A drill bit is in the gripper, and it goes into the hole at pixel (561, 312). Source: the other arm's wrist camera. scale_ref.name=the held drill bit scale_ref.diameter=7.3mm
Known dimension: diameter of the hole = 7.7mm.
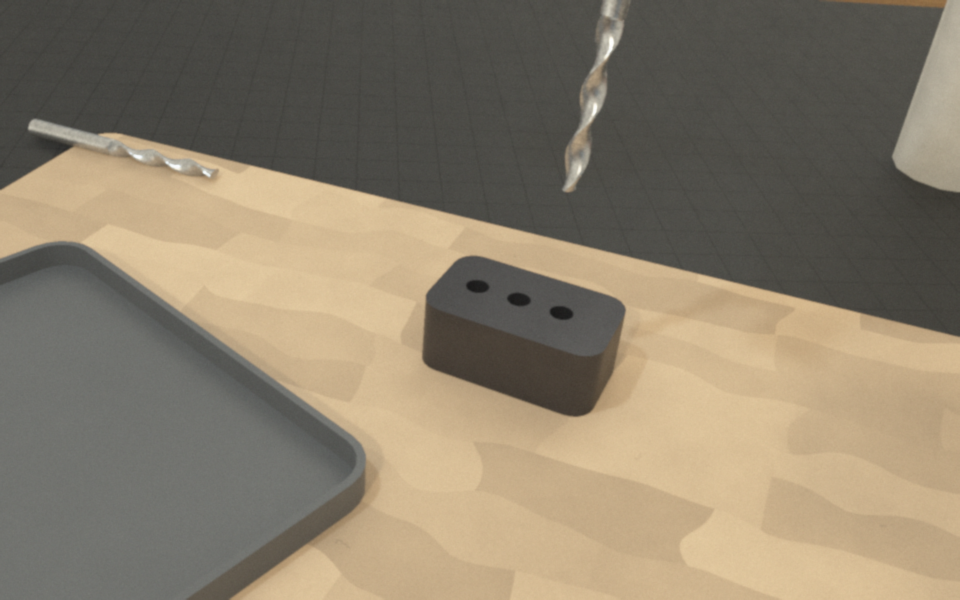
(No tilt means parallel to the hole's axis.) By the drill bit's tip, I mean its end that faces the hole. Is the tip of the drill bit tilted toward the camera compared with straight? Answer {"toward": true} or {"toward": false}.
{"toward": true}
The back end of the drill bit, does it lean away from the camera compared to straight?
Yes
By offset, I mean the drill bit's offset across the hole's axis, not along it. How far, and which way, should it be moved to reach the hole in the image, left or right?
3.6 mm right
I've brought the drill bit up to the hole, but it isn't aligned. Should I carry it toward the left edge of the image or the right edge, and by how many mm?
The right edge, 3.6 mm
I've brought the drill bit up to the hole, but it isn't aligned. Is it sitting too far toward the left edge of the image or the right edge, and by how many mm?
The left edge, 3.6 mm
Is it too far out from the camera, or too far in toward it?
Too far out from the camera, 4.8 mm.
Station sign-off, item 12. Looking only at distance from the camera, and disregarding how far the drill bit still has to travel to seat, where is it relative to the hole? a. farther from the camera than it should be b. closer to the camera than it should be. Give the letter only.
a
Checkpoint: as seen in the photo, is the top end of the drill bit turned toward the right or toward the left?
right
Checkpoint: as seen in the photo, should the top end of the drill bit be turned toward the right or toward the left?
left
